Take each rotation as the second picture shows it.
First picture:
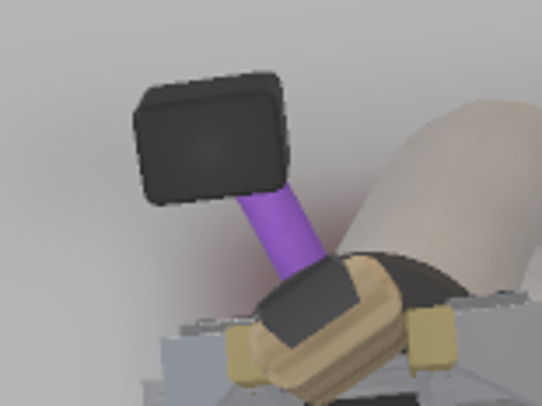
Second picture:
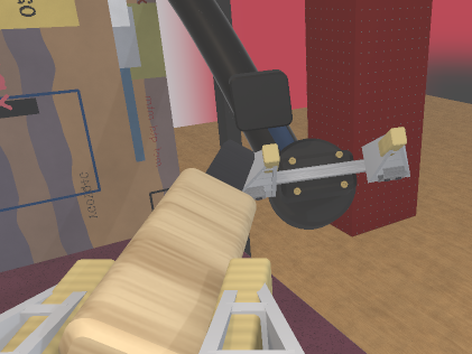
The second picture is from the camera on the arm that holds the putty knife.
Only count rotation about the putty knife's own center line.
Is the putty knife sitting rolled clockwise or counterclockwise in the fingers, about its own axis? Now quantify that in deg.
29.8° clockwise
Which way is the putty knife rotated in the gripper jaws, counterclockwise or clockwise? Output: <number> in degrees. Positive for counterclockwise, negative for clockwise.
-29.8
